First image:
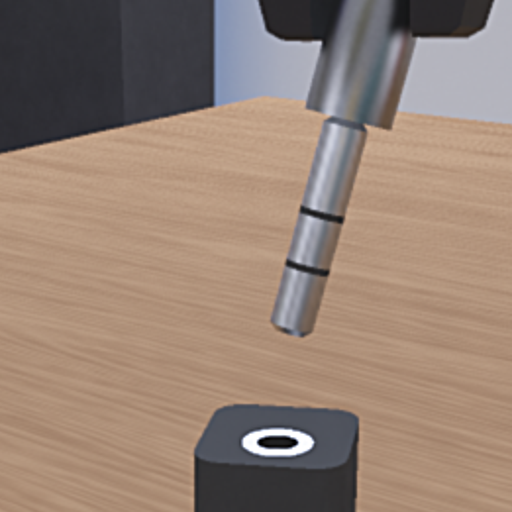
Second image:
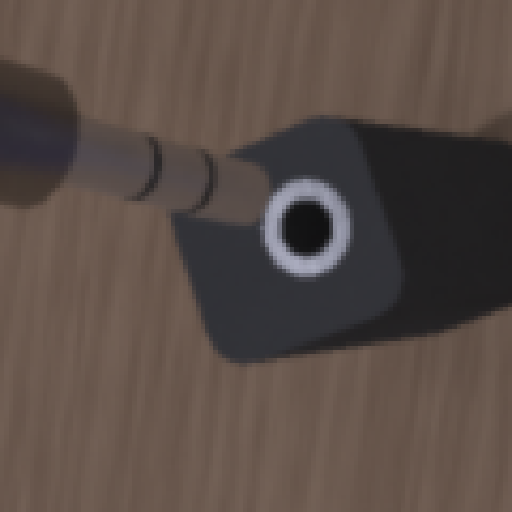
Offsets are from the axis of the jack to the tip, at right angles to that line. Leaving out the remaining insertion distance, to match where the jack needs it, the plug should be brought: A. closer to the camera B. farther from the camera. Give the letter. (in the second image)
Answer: B
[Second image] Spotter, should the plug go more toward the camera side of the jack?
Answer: No
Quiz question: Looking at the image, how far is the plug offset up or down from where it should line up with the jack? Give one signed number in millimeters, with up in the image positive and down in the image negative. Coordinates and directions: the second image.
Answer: +3.2 mm
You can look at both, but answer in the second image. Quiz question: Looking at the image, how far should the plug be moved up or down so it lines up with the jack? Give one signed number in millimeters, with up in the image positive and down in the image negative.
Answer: -3.2 mm
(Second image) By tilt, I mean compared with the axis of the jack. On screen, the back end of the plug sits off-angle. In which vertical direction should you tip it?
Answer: Down
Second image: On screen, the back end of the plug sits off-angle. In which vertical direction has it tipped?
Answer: Up
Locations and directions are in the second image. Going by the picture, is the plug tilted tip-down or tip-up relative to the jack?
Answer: tip-down
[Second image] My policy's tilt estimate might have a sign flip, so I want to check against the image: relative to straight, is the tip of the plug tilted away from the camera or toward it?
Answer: The tip is tilted toward the camera.
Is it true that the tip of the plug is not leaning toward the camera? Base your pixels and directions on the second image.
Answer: No
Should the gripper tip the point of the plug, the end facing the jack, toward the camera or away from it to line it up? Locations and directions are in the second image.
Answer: Away from it
